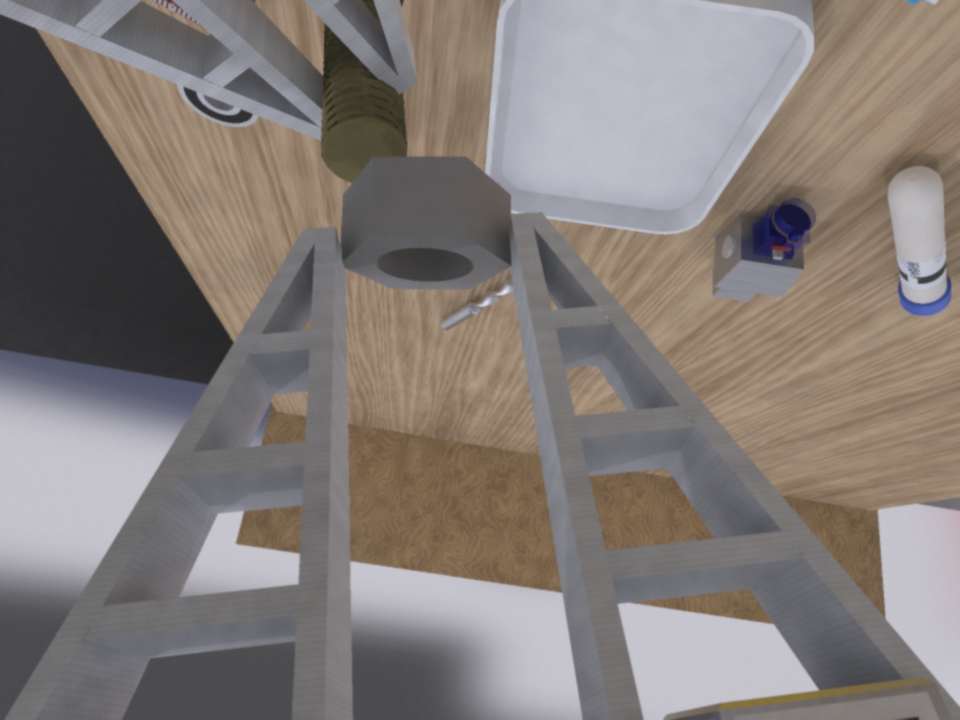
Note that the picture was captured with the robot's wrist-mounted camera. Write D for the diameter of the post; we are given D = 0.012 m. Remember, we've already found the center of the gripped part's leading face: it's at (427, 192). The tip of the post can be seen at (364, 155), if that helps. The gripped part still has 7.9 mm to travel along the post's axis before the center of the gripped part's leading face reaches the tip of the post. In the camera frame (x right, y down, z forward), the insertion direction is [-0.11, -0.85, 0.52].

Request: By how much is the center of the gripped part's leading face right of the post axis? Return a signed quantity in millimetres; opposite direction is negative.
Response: 8.0
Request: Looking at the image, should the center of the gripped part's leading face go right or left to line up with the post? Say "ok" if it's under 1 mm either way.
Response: left
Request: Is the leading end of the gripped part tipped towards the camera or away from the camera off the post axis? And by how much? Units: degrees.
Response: towards, 20°
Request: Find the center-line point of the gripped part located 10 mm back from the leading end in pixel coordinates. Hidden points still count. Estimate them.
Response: (425, 264)
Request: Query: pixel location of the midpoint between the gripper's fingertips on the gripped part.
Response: (425, 240)
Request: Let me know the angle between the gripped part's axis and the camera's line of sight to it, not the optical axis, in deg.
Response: 64°
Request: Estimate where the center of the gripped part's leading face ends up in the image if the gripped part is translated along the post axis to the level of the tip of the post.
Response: (423, 151)
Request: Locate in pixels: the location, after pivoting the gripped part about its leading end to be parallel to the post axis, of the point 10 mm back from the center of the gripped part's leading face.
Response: (432, 250)
